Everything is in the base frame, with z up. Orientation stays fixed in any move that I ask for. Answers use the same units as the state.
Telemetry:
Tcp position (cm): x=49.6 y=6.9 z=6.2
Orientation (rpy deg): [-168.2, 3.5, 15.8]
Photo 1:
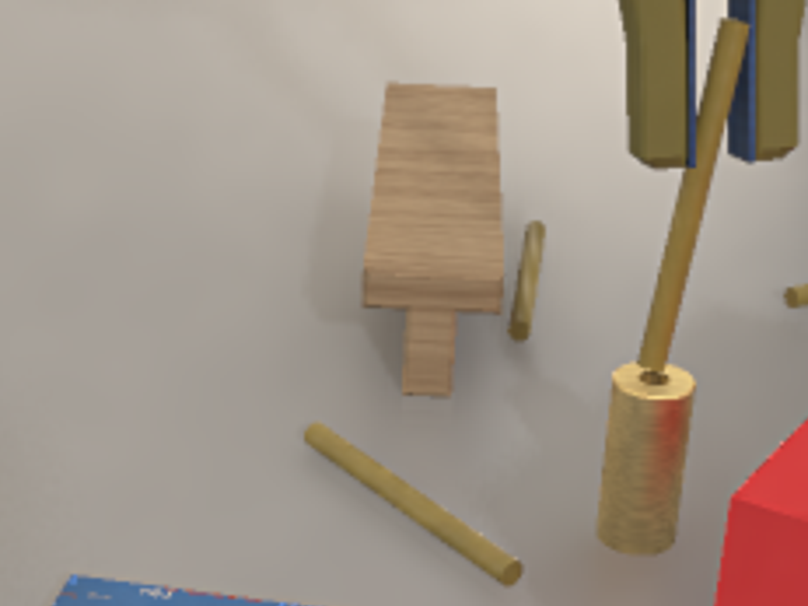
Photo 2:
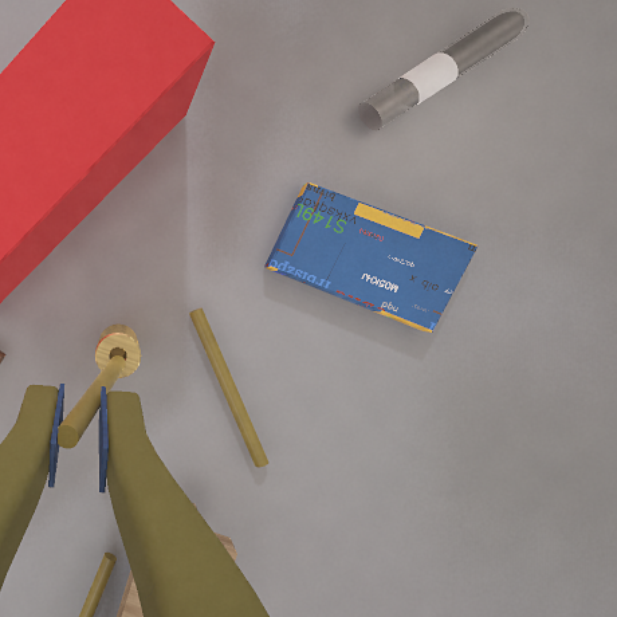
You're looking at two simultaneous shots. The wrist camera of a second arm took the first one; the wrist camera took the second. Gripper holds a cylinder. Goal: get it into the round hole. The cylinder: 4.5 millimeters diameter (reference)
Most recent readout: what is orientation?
[-168.2, 3.5, 15.8]

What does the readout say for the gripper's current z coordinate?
6.2 cm
